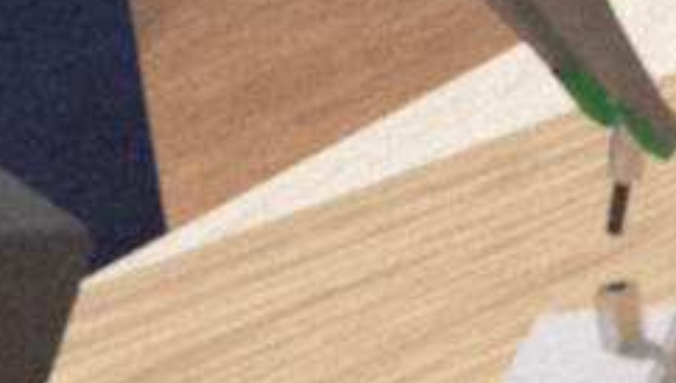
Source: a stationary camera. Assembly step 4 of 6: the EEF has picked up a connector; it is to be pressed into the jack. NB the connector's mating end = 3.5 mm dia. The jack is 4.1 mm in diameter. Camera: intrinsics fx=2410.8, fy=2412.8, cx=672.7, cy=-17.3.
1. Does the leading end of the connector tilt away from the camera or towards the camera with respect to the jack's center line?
away
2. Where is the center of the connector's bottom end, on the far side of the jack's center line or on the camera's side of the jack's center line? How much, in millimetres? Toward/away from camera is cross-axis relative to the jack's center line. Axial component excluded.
0 mm
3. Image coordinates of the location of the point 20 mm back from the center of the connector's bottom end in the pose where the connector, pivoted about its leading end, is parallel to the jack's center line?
x=601, y=136
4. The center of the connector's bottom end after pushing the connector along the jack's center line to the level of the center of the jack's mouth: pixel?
x=620, y=286
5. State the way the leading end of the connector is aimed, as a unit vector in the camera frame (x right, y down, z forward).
[-0.16, 0.88, 0.45]
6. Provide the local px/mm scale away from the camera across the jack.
1.6
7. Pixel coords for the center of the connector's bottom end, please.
x=613, y=233
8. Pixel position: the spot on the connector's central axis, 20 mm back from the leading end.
x=628, y=147
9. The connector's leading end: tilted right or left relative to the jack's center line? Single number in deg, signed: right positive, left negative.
-14
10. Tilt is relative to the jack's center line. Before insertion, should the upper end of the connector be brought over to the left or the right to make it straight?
left
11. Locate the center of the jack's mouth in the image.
x=617, y=287
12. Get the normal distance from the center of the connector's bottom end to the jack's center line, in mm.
1 mm
